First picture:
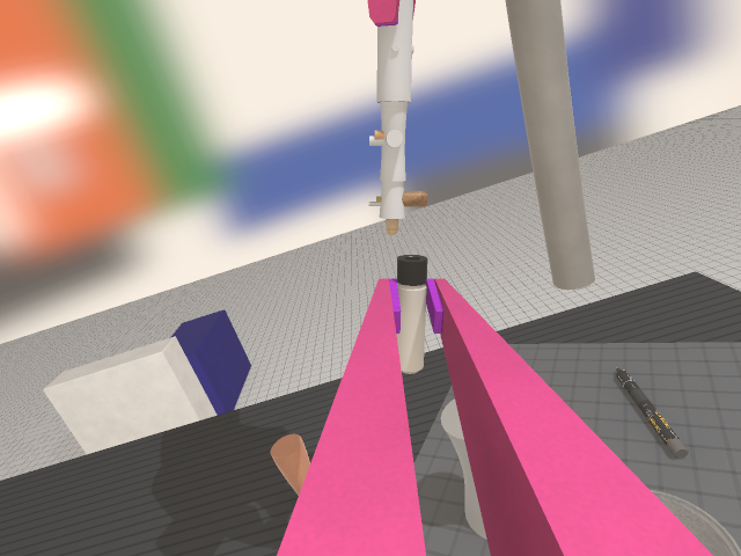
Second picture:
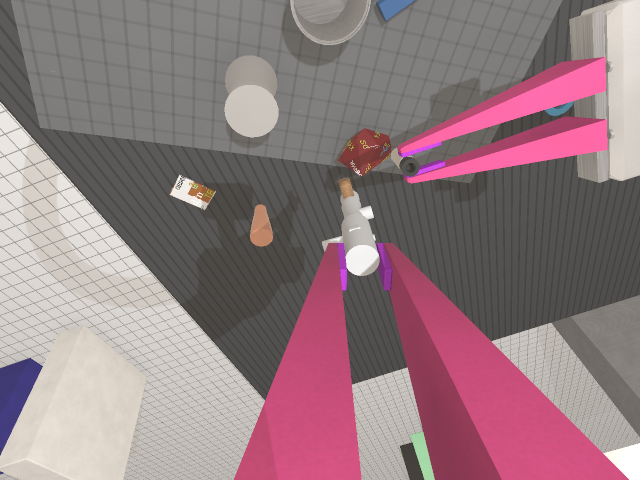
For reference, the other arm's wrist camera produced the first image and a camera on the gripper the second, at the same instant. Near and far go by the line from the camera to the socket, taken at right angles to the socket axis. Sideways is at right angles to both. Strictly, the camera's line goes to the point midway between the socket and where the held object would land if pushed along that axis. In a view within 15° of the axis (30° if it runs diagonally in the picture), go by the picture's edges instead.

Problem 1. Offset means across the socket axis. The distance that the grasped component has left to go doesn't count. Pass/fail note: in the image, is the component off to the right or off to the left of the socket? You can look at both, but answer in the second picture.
Off to the left

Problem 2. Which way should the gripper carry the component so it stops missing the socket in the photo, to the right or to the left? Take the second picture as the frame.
It should carry it to the right.

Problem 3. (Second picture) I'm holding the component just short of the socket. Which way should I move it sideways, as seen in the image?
Right.
